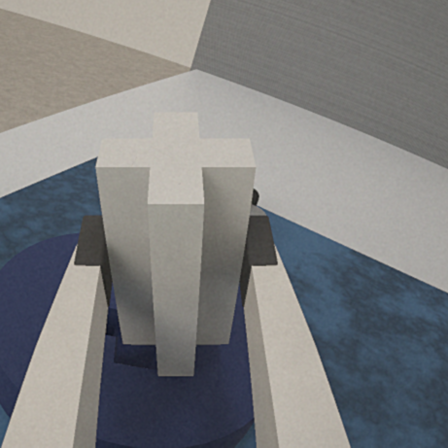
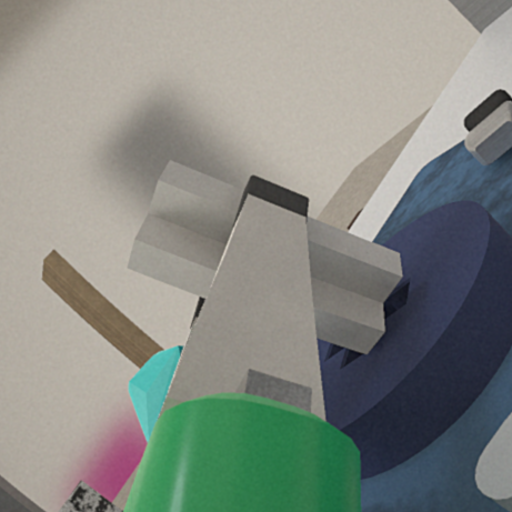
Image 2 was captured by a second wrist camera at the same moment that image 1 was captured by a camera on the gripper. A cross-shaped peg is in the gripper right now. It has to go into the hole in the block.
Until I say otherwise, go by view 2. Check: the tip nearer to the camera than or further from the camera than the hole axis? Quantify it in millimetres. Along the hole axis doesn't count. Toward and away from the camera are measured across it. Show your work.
View 2: tip at x=373, y=302, hole at x=366, y=320
View 1: tip at x=175, y=330, hole at x=139, y=325
Let g be the gap along the axis, d the offset away from view 2's camera, and s the offset downward in view 2
s ≈ -7.1 mm
In view 2 it looks 2.6 mm out along the axis: 0.94 g + 0.33 d + 0.01 s = 2.6
In view 1 it looks 14.3 mm across the axis (right is positive): -0.69 d - 0.73 s = 14.3
Solving: g = 7.5 mm, d = -13.2 mm
Answer: 13.2 mm nearer
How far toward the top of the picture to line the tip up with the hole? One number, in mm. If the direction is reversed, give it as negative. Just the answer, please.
-7.1
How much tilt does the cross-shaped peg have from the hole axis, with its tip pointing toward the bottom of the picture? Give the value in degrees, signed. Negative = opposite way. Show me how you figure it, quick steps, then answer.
Tip at x=373, y=302
50 mm back along its center line: x=246, y=255
If it were straight, that would be at x=273, y=211
The difference has a component of 49.9 px toward the bottom of the picture
At about 2.85 px/mm, that's 49.9 / 2.85 = 17.5 mm
Its tail end leans asin(17.5 / 50) = 20° that way, so its tip points toward the top of the picture
Answer: -20
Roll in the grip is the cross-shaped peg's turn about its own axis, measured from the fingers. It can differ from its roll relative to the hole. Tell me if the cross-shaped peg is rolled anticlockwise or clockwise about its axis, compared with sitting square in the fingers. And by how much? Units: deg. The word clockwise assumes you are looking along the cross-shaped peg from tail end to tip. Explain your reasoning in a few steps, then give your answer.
Across its tip, its midline runs from x=348, y=335 to x=401, y=264
Square in the fingers, that would run from x=348, y=335 to x=401, y=264
So it's rolled about 0°
Answer: 0 degrees
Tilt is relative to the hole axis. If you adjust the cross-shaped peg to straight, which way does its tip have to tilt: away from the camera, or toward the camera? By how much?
Toward the camera, 3 degrees
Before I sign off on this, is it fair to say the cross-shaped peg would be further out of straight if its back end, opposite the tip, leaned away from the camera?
No
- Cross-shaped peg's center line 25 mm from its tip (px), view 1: x=175, y=293
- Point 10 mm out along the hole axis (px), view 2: x=348, y=305
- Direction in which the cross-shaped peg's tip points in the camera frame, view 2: [0.89, 0.36, 0.28]
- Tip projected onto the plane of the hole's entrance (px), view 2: x=387, y=315
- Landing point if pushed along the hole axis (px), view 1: x=170, y=343
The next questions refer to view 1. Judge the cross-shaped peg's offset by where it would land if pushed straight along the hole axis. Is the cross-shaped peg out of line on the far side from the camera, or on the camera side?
On the camera side, 4.1 mm.
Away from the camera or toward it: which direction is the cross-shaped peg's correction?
Away from the camera.
